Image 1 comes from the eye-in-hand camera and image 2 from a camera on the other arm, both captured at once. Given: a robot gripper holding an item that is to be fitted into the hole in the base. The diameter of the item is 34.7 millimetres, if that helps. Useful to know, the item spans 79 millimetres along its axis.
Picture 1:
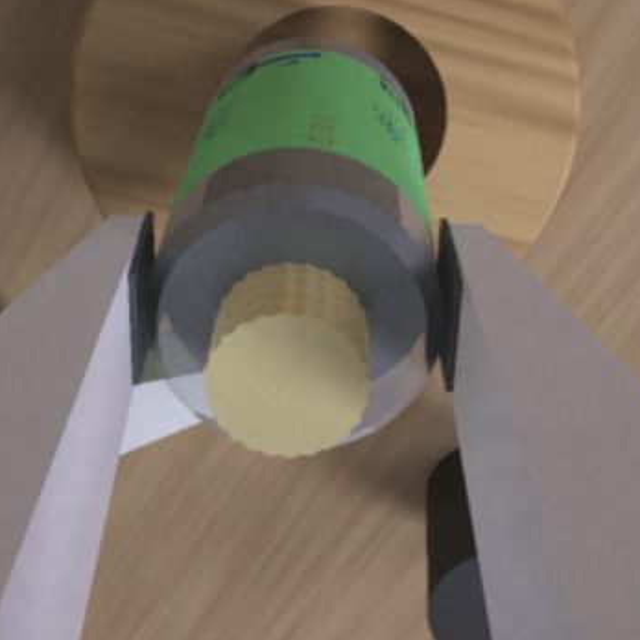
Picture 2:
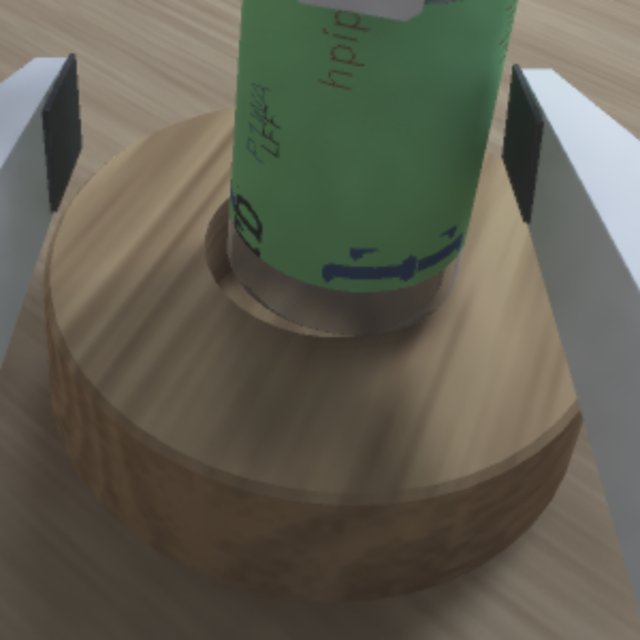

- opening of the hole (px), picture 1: [334, 117]
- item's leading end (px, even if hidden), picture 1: [310, 136]
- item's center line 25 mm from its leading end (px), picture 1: [305, 193]
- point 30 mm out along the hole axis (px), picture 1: [330, 182]
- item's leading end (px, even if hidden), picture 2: [341, 258]
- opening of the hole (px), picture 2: [325, 246]
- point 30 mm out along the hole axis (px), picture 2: [344, 85]
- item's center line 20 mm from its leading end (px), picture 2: [356, 152]
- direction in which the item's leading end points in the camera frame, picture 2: [-0.08, 0.84, 0.54]
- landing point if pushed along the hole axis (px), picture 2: [340, 266]
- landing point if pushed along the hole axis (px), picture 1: [310, 133]

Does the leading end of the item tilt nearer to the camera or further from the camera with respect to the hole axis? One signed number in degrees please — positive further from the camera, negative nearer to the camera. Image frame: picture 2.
0

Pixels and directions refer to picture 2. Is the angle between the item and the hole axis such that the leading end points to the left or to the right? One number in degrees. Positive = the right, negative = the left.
0

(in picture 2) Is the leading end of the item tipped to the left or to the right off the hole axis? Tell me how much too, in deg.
0 deg

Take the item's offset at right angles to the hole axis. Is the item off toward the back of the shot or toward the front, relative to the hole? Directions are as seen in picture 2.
Toward the front

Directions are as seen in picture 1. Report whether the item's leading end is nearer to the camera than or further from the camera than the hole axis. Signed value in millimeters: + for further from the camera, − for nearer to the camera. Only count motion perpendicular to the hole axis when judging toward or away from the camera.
3.2

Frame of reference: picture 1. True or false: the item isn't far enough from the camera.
False

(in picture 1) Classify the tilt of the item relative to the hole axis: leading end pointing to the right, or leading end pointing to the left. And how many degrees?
0 deg
